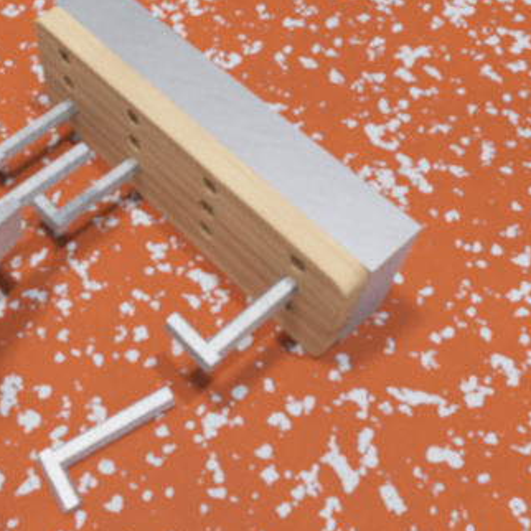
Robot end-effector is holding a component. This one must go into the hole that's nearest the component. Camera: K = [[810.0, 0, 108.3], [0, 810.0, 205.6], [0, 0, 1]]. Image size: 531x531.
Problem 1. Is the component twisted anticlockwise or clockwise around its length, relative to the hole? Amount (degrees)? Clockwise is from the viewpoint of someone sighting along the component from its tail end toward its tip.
Unclear from this view: somewhere between 12.0° clockwise and 25.0° anticlockwise. A closer look or another angle would help.
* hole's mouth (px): (132, 118)
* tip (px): (86, 150)
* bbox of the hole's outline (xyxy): [126, 110, 139, 127]
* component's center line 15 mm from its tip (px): (53, 174)
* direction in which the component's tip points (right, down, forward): [0.76, -0.57, 0.31]
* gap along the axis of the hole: 21 mm
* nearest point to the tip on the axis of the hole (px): (87, 150)
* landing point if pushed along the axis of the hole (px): (132, 118)
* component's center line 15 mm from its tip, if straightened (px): (53, 174)
